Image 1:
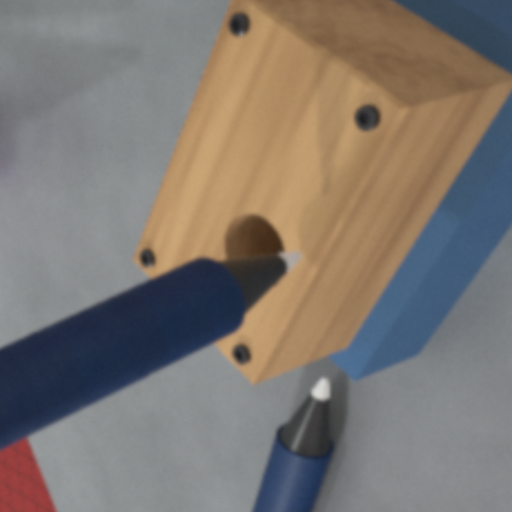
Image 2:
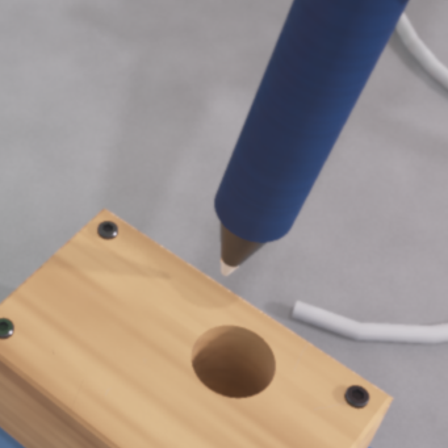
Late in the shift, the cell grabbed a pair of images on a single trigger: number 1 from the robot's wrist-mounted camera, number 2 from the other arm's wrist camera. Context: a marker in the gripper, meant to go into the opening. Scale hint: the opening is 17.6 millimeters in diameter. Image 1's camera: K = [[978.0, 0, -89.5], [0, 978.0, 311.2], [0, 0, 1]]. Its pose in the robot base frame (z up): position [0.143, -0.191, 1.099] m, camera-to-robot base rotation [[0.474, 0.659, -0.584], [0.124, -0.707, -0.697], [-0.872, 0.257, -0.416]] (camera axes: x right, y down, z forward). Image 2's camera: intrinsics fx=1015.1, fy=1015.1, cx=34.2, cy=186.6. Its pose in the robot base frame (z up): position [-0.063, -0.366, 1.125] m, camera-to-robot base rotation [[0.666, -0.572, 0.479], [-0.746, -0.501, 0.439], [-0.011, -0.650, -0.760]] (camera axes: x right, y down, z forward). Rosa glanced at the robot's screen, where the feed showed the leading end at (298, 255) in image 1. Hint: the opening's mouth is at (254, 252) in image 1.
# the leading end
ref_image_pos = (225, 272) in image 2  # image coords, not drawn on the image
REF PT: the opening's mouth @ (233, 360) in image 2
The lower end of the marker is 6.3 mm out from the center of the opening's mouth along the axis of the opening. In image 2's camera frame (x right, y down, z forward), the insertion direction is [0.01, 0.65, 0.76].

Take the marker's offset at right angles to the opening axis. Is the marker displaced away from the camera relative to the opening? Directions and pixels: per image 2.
Yes

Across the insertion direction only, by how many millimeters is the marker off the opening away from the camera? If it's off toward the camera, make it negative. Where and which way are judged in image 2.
+17 mm

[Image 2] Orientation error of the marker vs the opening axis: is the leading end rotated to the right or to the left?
left

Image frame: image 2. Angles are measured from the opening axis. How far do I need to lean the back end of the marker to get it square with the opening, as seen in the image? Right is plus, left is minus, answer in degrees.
-7°
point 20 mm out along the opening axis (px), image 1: (185, 274)
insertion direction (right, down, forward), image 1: [0.87, -0.26, 0.42]
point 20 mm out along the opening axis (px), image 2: (247, 306)
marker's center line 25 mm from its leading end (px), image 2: (257, 202)
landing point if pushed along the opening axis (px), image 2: (221, 289)
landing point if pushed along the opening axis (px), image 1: (320, 248)

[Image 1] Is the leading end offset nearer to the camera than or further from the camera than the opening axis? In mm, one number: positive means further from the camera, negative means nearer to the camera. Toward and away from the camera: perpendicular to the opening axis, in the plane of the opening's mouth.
-18

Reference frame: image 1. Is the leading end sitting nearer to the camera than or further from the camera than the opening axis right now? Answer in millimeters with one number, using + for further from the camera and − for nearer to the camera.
-18
